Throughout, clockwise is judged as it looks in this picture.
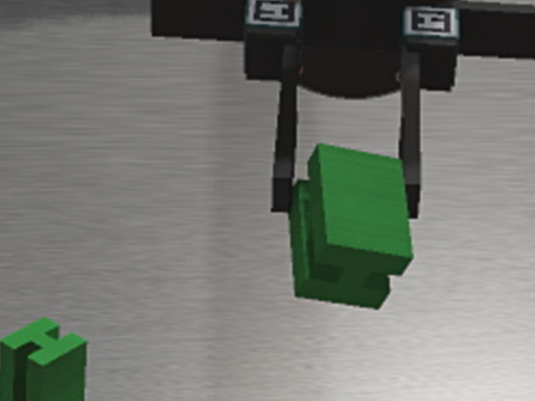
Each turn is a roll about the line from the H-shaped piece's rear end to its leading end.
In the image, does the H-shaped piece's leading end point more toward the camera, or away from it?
toward

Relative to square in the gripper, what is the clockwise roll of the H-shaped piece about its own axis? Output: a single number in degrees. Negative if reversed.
19
